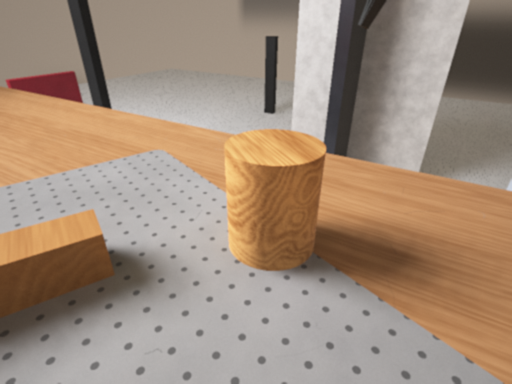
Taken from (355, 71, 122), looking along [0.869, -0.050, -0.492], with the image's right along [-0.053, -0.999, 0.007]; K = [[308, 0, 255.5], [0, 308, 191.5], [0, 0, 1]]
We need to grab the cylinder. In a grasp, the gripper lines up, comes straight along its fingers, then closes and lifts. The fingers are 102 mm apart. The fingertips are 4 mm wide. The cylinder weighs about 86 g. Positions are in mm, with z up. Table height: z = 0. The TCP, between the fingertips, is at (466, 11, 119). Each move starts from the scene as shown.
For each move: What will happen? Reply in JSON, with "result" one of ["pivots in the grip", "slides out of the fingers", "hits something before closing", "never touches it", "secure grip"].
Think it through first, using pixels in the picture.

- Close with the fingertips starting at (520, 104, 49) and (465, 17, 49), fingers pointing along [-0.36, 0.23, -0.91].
Open fingertips: (183, 163) and (363, 211)
Their height above the table: 49 mm
Way in: clear.
The fingers overlap it by 18 mm from their tips.
Width at the pads: 50 mm
Once gripped, the pads press on it about 15° from head-on.
Weight: about 86 g
Center of mass: (272, 197)
The pads can hold that.
Answer: {"result": "secure grip"}

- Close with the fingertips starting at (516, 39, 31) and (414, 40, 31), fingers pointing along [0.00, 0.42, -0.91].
Open fingertips: (294, 192) and (342, 350)
Their height above the table: 31 mm
Way in: a finger hits the cylinder at (318, 146).
Answer: {"result": "hits something before closing"}
